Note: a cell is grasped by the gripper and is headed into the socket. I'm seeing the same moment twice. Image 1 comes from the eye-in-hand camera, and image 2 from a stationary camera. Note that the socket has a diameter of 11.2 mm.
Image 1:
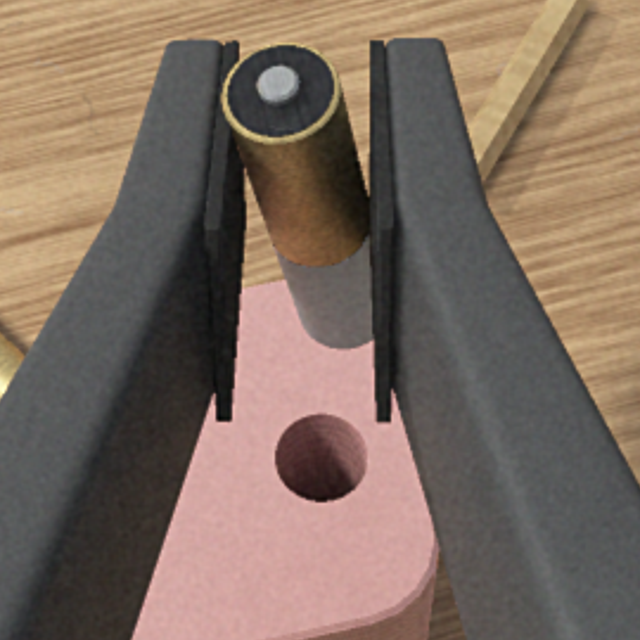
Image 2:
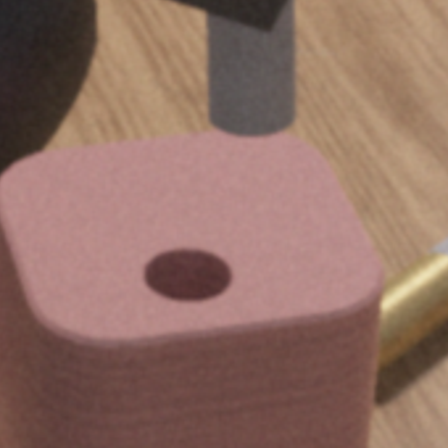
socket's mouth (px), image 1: x=321, y=457
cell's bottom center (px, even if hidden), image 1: x=345, y=306
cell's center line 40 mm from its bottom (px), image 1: x=287, y=113
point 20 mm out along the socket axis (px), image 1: x=319, y=383
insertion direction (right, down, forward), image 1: [0.04, 0.60, 0.80]
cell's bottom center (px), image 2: x=252, y=119
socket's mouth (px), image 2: x=187, y=274
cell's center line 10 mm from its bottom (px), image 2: x=251, y=43
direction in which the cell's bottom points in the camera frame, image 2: [0.02, 0.92, 0.40]
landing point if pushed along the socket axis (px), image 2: x=242, y=289
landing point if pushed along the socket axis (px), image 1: x=345, y=405
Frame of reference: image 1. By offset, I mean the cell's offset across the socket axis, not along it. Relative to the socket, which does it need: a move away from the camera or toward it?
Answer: toward
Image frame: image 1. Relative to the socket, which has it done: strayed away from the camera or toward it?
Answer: away
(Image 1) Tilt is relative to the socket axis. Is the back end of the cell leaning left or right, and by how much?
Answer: Left, 7.5°
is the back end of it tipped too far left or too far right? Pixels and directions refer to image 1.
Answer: left
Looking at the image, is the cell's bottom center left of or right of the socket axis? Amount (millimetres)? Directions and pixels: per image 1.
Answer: right, 3.0 mm
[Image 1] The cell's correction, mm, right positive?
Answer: -3.0 mm
